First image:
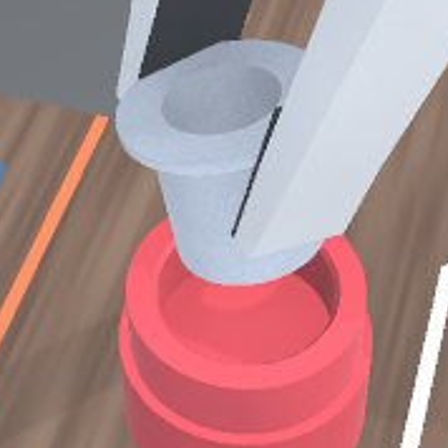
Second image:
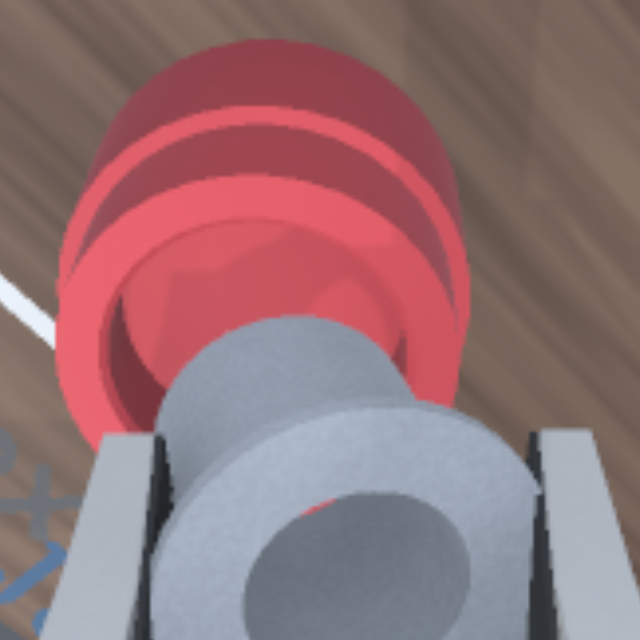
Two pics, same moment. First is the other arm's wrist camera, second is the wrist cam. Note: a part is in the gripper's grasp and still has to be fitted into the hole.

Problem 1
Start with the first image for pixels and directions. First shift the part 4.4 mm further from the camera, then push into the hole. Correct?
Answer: Not yet. That move goes the wrong way. Tilt the part's back end 11 degrees to the right and 11 degrees nearer to the camera, pivoting on its leading end. Shift the part 4.4 mm nearer to the camera. Then push it straight in.
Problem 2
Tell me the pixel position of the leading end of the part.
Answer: [251, 233]
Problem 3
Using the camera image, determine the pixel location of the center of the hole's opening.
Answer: [245, 286]
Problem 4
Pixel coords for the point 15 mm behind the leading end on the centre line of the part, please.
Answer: [236, 165]
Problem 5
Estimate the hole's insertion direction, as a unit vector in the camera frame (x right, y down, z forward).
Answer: [0.03, 0.72, 0.69]
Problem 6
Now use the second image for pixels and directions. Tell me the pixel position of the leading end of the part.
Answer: [283, 435]
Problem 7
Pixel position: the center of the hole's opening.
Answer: [257, 364]
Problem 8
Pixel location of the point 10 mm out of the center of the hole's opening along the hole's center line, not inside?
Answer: [251, 413]
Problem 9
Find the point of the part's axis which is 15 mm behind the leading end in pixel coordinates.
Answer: [319, 510]
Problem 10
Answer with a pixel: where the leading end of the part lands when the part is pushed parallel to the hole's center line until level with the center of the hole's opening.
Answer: [287, 389]
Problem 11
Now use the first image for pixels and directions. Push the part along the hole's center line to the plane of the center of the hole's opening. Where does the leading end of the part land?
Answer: [251, 266]
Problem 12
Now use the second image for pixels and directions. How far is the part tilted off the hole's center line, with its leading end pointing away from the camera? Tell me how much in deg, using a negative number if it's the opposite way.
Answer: +5
